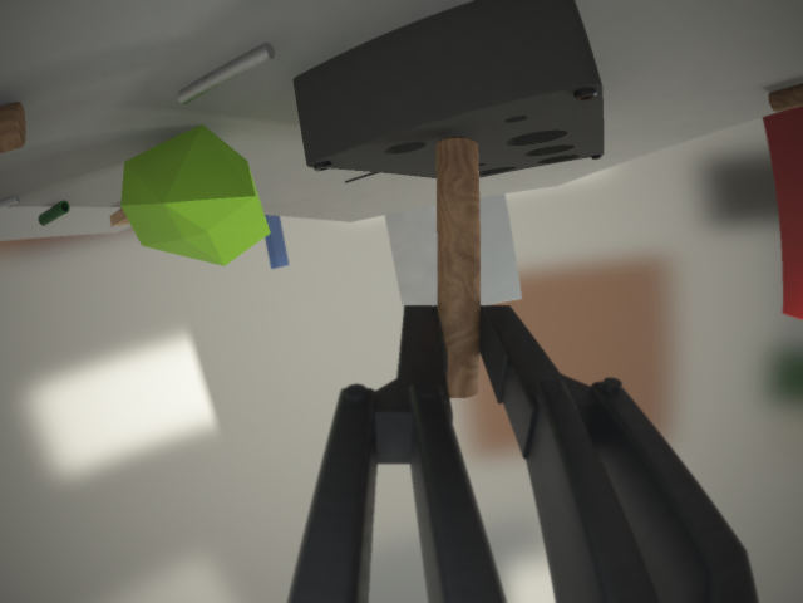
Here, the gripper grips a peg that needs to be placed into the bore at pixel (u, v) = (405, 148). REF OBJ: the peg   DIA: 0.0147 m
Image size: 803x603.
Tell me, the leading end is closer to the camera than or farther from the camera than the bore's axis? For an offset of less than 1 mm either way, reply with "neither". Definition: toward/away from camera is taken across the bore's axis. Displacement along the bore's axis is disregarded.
closer
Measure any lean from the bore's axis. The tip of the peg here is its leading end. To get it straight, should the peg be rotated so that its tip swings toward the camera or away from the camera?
Toward the camera
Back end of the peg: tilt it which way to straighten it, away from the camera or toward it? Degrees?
Away from the camera, 7.6°
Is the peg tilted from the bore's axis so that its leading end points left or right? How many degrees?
right, 9.9°
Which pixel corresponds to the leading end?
(456, 143)
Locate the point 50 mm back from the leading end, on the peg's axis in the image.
(458, 287)
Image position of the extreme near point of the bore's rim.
(402, 143)
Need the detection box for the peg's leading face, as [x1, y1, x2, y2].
[437, 136, 475, 149]
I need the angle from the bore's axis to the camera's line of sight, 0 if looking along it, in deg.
77.7°
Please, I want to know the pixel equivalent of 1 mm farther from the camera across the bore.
0.6
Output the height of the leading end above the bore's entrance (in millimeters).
3.6 mm
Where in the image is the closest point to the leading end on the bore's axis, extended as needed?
(406, 157)
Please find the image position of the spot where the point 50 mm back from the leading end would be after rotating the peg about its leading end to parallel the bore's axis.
(482, 283)
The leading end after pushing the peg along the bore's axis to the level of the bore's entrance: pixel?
(454, 133)
